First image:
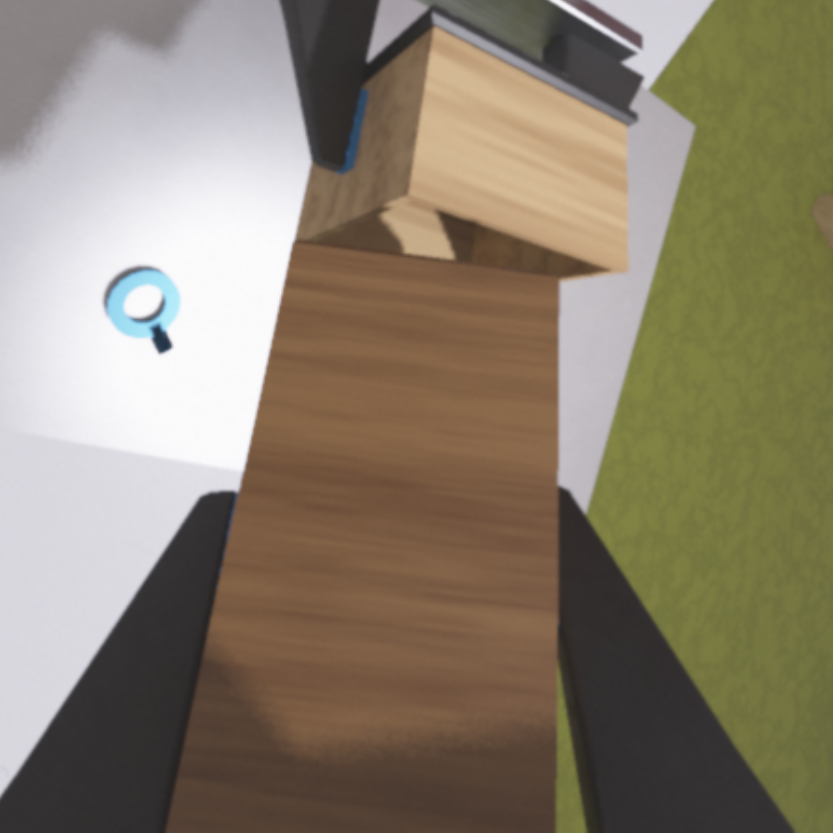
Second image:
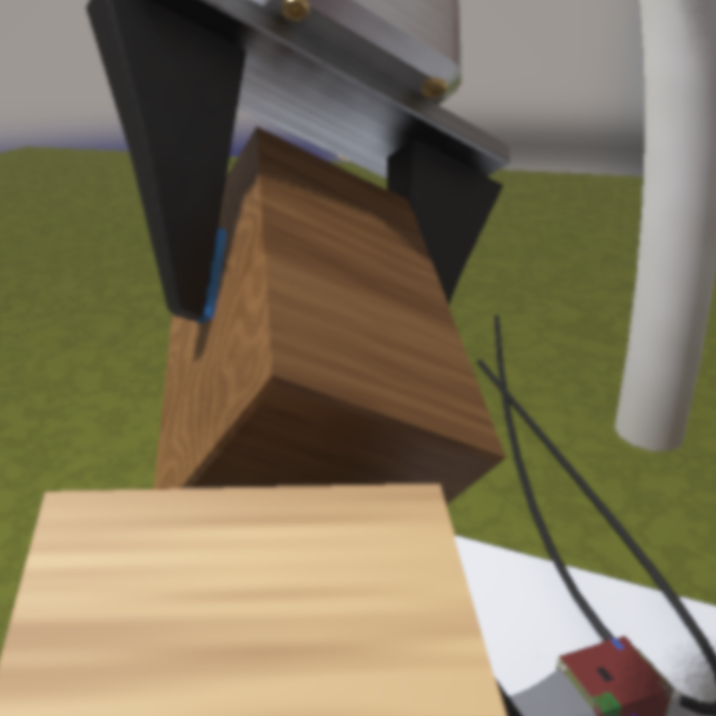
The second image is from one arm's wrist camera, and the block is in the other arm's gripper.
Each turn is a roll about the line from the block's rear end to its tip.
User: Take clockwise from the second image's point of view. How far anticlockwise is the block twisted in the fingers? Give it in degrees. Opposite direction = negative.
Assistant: 1.7
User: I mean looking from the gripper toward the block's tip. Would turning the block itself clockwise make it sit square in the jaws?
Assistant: no
